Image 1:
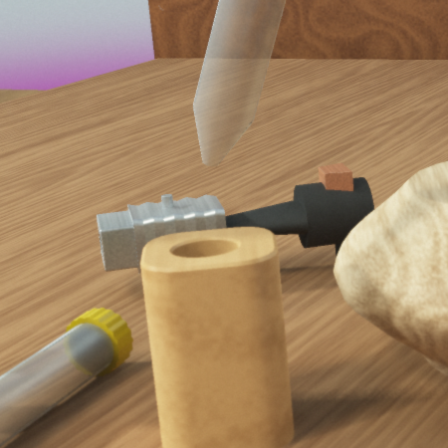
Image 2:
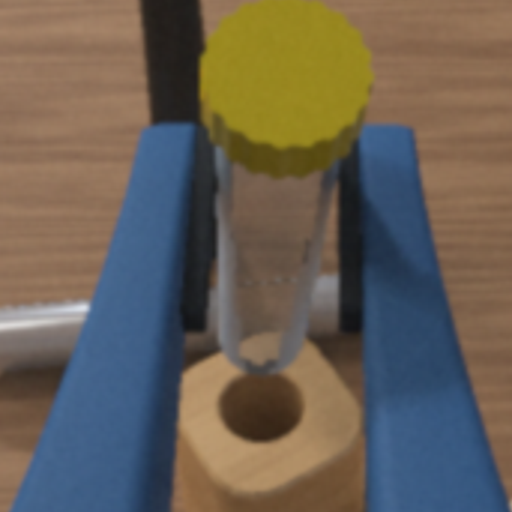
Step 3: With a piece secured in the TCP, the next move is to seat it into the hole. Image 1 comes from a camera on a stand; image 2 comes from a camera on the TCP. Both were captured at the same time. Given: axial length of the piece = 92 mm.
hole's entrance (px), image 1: (205, 247)
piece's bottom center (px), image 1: (210, 163)
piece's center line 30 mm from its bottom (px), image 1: (246, 24)
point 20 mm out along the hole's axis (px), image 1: (195, 154)
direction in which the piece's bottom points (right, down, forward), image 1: [-0.28, 0.89, 0.35]
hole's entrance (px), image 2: (262, 404)
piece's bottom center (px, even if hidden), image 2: (259, 354)
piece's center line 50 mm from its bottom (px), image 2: (271, 236)
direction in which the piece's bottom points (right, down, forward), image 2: [-0.08, 0.43, 0.90]
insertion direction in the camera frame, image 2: [-0.01, 0.71, 0.70]
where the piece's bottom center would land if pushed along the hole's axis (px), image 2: (263, 421)
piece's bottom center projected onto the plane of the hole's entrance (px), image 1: (218, 247)
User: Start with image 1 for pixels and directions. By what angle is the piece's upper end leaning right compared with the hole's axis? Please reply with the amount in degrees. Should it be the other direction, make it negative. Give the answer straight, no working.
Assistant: +19
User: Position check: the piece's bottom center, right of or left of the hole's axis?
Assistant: right
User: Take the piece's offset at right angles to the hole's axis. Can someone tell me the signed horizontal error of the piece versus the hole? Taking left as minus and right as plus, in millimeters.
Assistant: +3 mm
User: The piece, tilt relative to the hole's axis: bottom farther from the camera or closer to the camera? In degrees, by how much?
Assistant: farther, 8 deg
